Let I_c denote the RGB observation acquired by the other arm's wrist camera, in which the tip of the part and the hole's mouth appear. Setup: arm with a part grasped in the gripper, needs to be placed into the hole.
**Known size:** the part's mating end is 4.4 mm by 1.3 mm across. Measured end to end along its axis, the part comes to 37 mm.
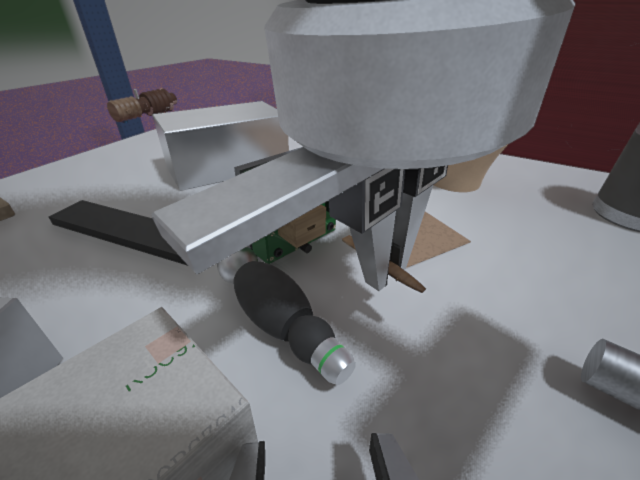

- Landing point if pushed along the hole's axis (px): (314, 219)
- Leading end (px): (345, 238)
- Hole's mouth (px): (311, 227)
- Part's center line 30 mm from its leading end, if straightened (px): (407, 276)
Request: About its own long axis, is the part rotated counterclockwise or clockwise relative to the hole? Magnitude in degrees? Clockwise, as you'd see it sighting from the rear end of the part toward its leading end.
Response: Hard to tell from this view: probably between 25° clockwise and 12° counterclockwise. A closer look or another angle would help.
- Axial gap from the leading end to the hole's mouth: 18.5 mm
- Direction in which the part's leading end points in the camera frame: [-0.67, -0.48, 0.57]
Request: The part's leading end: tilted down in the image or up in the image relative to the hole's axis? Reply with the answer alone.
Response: Up
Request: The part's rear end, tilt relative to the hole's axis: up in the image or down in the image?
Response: Down
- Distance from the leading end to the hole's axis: 4.0 mm
